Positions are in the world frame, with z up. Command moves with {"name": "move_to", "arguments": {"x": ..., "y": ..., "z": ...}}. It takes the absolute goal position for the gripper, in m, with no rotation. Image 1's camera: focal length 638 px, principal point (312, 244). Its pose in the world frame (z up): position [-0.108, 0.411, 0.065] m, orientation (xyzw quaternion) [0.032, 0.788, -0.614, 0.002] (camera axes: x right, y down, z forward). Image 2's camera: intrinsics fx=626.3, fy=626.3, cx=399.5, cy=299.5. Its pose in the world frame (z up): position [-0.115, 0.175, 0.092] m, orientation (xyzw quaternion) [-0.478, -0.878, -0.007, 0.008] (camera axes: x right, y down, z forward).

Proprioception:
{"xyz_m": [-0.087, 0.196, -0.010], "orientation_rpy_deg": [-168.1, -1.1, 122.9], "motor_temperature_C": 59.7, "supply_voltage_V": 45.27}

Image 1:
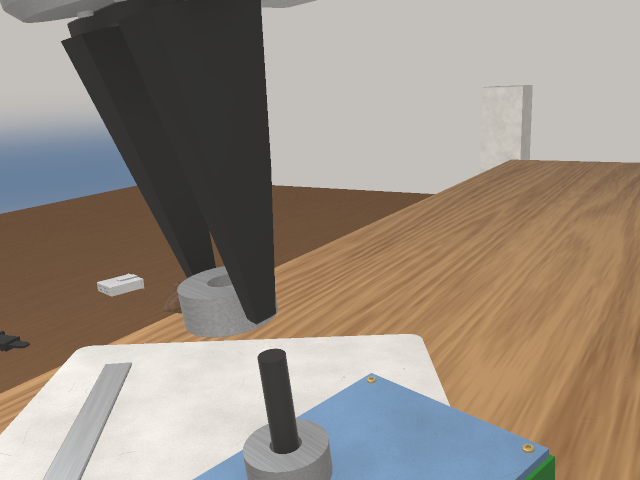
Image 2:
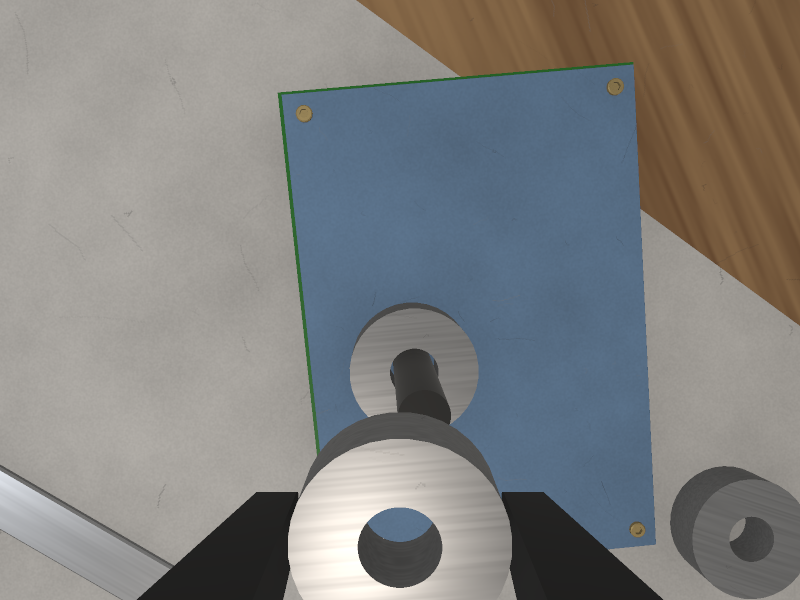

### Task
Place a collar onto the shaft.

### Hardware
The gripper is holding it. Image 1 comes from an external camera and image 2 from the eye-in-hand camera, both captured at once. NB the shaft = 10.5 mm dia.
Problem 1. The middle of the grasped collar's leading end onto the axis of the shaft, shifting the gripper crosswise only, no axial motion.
{"name": "move_to", "arguments": {"x": -0.099, "y": 0.195, "z": -0.009}}

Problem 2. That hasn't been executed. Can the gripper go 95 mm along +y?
{"name": "move_to", "arguments": {"x": -0.087, "y": 0.291, "z": -0.010}}
